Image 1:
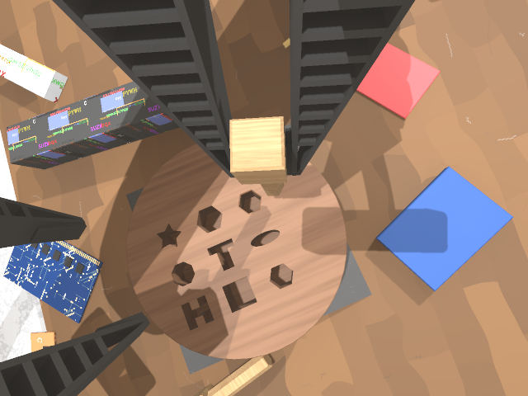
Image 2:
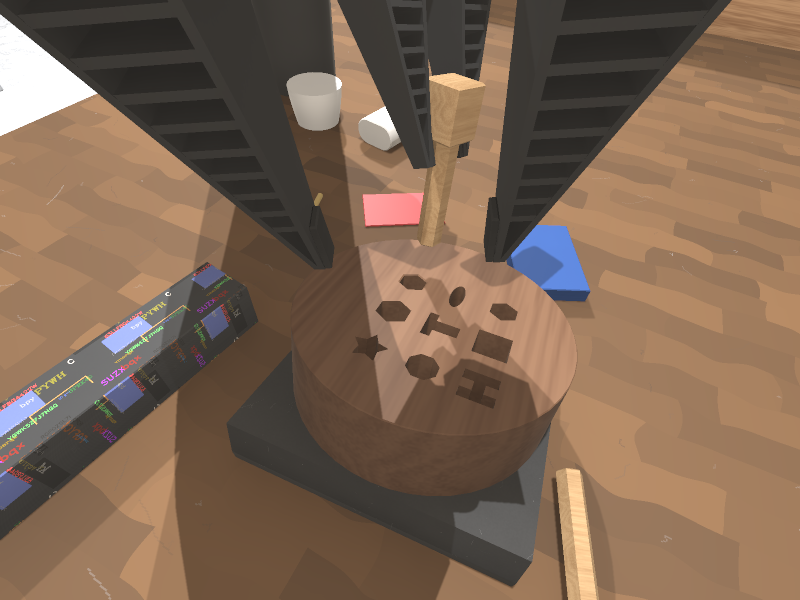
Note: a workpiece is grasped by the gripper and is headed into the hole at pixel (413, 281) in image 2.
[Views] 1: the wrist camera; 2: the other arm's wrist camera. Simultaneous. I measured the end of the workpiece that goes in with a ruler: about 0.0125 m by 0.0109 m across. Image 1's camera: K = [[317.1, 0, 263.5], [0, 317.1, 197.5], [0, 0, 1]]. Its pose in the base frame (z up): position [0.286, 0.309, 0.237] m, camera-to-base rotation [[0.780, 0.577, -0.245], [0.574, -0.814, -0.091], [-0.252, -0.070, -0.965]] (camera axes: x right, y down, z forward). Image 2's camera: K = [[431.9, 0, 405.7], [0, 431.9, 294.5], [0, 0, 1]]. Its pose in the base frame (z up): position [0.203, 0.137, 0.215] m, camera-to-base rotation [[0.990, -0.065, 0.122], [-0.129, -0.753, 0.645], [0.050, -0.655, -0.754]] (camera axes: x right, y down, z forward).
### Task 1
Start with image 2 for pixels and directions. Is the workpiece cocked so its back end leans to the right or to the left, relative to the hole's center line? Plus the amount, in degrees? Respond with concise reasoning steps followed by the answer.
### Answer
Tip at [428, 241]
50 mm back along its center line: [444, 146]
If it were straight, that would be at [446, 145]
The difference has a component of 1.1 px to the left
At about 2.24 px/mm, that's 1.1 / 2.24 = 0.5 mm
Its back end leans asin(0.5 / 50) = 1° that way, so its tip points to the right
Final answer: left, 1°
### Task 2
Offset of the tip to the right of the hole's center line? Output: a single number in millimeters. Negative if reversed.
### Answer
+4.0
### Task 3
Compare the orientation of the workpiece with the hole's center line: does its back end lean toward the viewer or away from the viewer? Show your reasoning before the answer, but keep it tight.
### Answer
If it were straight, the workpiece would be seen about 60° from end-on
It's seen about 58° from end-on
Its back end leans 60 - 58 = 2° toward the viewer, so its tip points away from the viewer
Final answer: toward
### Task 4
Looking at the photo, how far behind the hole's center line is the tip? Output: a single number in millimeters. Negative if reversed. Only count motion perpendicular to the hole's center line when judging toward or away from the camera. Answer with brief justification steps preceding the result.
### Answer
Tip at [428, 241], hole at [413, 281]
Gap along the axis ≈ 16.0 mm
Pushed straight in, it lands at [423, 266]
Its miss has a component of 16.5 px away from the viewer
Scale that way ≈ 1.07 px/mm
Offset = 16.5 / 1.07 = 15.4 mm
Final answer: +15.4
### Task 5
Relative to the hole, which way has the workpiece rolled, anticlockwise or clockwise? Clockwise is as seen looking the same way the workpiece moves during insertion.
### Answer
clockwise
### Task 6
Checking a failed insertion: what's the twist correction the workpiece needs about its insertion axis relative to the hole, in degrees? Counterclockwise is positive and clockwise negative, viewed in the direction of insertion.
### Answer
22°
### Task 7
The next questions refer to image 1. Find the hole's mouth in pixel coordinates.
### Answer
[249, 201]
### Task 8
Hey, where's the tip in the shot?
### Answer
[273, 186]
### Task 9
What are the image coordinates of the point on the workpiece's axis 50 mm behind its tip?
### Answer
[264, 164]
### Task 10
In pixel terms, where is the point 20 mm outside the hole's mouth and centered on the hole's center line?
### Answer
[246, 196]
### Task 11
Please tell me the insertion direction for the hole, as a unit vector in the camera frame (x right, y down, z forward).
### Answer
[0.06, 0.16, 0.99]
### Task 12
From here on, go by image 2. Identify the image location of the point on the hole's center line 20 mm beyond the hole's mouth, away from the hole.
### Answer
[418, 248]
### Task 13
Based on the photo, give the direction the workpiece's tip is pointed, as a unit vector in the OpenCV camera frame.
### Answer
[-0.11, 0.76, 0.64]
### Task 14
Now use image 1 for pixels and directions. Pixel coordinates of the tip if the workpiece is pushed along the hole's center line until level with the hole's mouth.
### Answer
[273, 191]
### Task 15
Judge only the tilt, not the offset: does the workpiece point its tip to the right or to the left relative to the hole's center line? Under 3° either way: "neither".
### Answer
neither
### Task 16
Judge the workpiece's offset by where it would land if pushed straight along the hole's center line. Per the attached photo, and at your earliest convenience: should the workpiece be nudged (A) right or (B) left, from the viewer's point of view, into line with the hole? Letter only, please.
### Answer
B
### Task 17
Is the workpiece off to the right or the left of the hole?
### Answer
It's off to the right.
